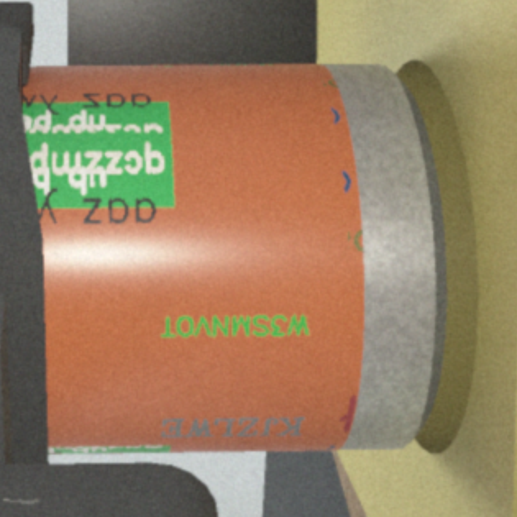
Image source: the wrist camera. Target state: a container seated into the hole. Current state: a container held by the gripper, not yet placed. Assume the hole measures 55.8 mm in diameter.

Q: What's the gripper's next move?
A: It's lined up and straight, so push it straight in.
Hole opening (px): (416, 251)
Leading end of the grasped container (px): (395, 251)
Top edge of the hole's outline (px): (406, 62)
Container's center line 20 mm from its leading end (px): (258, 252)
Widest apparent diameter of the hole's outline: 395 px
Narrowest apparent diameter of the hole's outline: 104 px
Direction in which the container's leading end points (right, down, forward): [1.00, -0.01, 0.02]
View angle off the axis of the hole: 75°
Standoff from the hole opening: 3 mm
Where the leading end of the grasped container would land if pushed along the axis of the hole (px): (416, 251)
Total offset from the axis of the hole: 0 mm
